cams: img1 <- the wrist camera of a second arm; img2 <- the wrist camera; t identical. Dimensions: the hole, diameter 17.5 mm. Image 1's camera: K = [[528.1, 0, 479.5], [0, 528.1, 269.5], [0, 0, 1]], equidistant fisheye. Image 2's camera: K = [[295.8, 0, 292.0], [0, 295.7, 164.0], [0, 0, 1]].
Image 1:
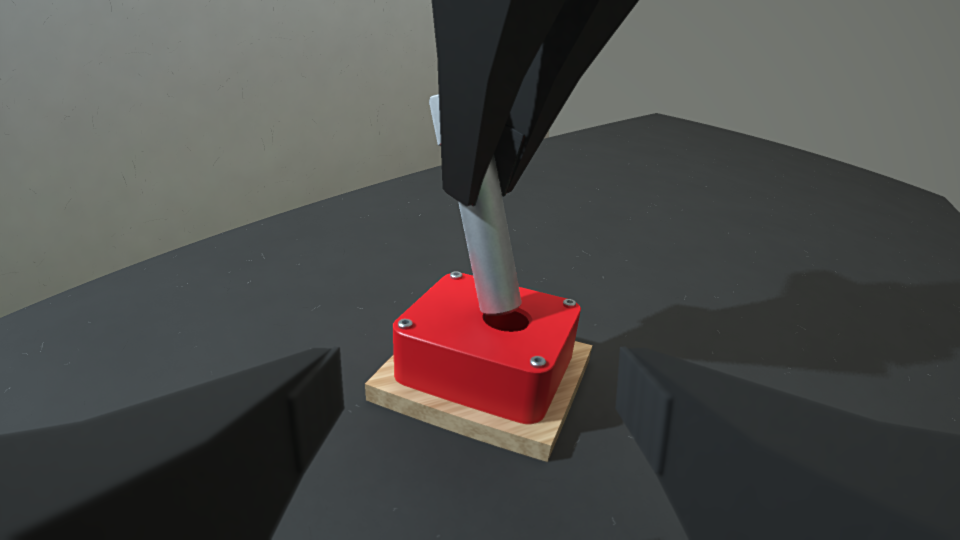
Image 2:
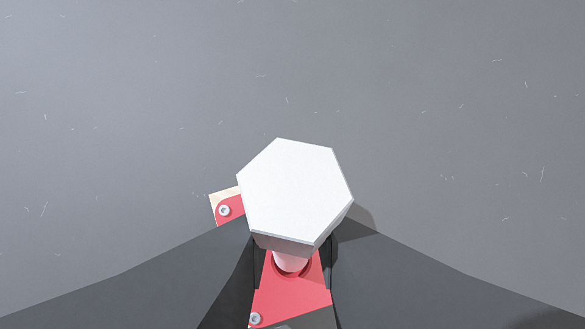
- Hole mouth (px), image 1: (507, 318)
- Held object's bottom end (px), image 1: (501, 309)
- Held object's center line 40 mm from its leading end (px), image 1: (482, 211)
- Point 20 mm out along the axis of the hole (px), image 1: (512, 273)
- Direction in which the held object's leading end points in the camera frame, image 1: [0.19, 0.96, 0.22]
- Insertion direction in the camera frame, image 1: [-0.07, 0.90, 0.44]
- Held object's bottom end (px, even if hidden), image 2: (291, 254)
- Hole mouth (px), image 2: (291, 260)
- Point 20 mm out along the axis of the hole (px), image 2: (291, 270)
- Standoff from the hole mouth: 2.4 mm
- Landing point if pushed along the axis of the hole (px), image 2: (291, 253)
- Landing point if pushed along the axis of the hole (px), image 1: (501, 315)
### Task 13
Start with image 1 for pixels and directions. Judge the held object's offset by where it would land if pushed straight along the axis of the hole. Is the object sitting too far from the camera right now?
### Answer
Yes
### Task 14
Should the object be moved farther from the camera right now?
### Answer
No
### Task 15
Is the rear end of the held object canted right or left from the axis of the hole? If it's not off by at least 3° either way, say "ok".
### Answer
Left
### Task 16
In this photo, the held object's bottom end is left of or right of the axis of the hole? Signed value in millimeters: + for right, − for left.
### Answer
-2.7
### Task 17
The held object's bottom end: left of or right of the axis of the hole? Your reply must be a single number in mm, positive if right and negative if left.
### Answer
-2.7
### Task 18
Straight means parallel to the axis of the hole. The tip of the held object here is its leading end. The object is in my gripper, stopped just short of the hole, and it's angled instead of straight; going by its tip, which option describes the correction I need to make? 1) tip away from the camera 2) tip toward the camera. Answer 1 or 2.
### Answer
1
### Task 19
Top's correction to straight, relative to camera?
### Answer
11.9° toward the camera.
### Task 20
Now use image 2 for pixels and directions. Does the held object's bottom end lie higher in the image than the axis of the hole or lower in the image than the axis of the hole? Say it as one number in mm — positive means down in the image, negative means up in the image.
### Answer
-3.2
